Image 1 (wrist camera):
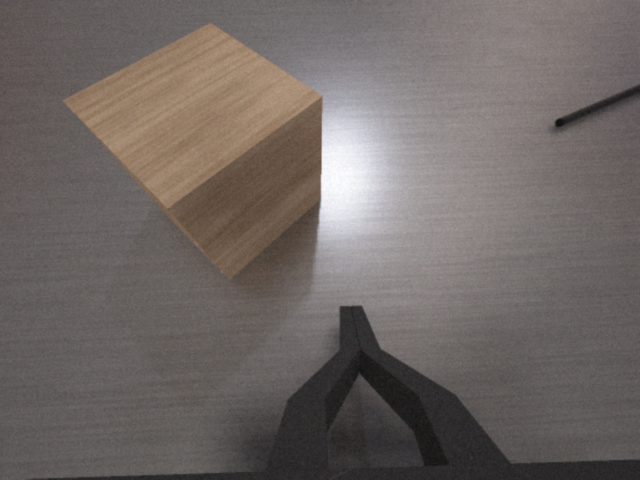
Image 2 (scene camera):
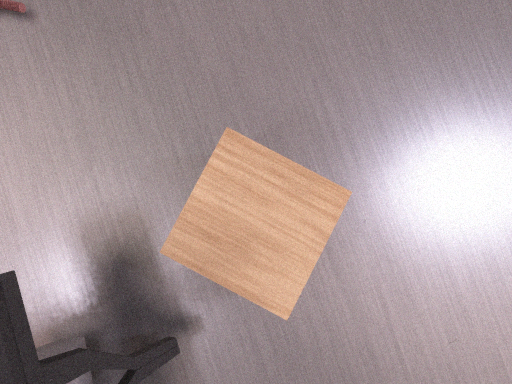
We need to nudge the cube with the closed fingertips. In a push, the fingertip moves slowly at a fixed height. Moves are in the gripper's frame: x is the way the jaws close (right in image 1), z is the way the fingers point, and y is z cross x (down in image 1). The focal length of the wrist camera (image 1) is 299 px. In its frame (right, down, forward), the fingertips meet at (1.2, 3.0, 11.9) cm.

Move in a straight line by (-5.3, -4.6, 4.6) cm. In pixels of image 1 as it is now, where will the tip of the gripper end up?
(232, 185)

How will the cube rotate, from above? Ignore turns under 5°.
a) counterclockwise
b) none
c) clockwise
b
